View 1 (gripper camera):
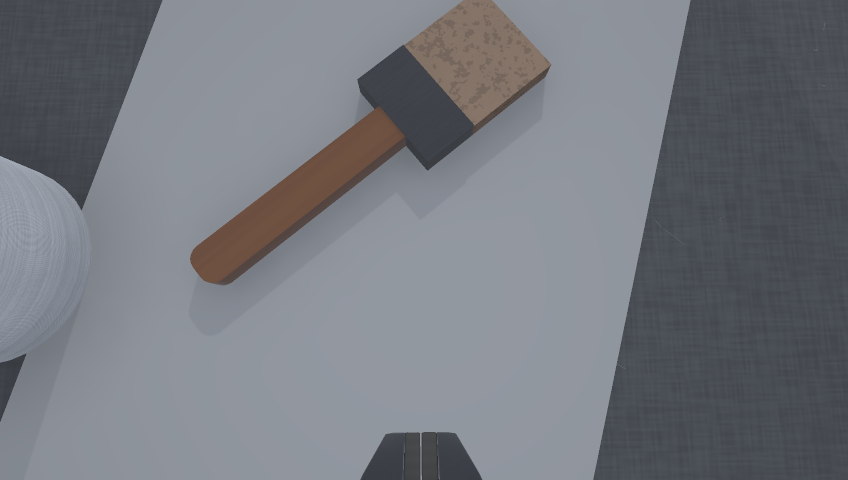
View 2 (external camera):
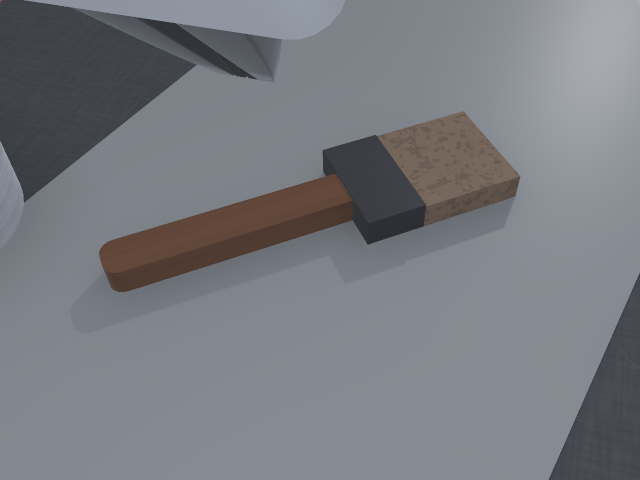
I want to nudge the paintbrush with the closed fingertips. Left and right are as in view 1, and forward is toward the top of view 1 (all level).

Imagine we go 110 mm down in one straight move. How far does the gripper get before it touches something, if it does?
All the way
